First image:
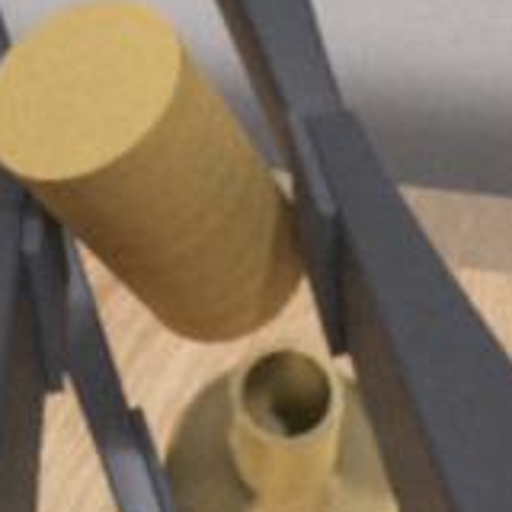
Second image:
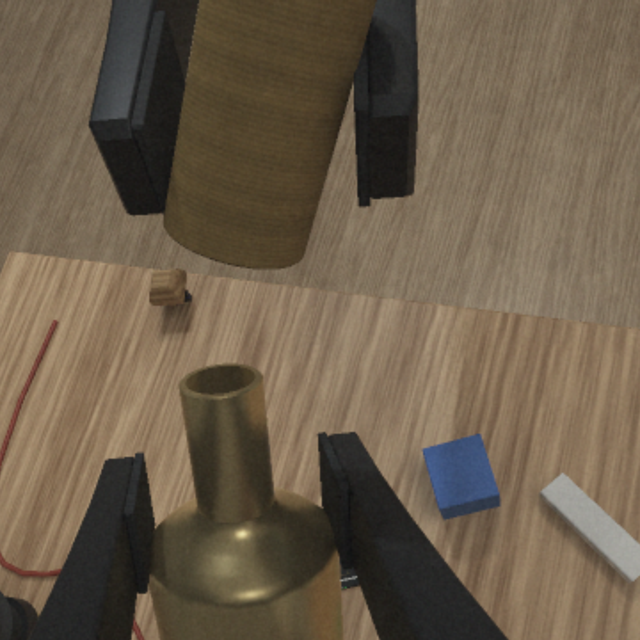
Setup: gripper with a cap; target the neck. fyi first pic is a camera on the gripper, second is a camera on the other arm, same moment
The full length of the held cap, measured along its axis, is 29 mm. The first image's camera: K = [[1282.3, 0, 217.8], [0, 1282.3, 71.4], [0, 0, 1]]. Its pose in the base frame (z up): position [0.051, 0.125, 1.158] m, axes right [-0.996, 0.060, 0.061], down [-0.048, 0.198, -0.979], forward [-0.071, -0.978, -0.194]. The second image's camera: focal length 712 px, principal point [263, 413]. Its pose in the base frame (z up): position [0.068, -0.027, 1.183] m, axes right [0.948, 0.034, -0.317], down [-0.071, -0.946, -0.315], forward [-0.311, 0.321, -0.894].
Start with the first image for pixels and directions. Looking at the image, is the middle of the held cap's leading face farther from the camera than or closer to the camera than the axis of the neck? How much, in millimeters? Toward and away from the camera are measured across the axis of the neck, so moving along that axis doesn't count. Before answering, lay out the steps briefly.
The first image: leading end at [225, 261], neck at [286, 392]
The second image: leading end at [234, 238], neck at [220, 379]
Let g be the gap along the axis, d the offset away from the first image's camera, and s the offset to the right in the first image
s ≈ -5.6 mm
In the first image it looks 11.1 mm out along the axis: 0.34 g + 0.94 d + 0.06 s = 11.1
In the second image it looks 15.2 mm out along the axis: 0.92 g - 0.37 d + 0.14 s = 15.2
Solving: g = 19.4 mm, d = 5.1 mm
Answer: farther, 5.1 mm

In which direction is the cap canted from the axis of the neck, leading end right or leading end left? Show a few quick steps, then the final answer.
Leading end at [225, 261]
20 mm back along its center line: [132, 148]
If it were straight, that would be at [219, 148]
The difference has a component of 88.0 px left
At about 12.92 px/mm, that's 88.0 / 12.92 = 6.8 mm
Its back end leans asin(6.8 / 20) = 20° that way, so its leading end points right
Answer: right

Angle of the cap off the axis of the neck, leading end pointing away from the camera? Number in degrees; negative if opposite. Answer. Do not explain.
-3

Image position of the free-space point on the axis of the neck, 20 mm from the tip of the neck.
[290, 312]

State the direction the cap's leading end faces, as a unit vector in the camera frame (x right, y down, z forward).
[0.37, 0.55, 0.75]

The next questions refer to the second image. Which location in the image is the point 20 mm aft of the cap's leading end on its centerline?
[278, 41]

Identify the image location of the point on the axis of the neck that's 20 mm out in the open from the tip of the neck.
[201, 224]

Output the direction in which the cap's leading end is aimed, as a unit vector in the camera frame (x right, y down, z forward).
[-0.23, 0.81, 0.54]

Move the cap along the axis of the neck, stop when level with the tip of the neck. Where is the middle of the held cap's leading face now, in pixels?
[251, 397]

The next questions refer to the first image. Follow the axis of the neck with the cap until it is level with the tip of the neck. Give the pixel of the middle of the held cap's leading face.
[230, 344]

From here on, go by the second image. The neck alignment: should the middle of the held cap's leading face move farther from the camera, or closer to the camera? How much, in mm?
farther, 6.7 mm

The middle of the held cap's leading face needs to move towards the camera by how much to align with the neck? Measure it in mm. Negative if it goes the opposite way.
-6.7
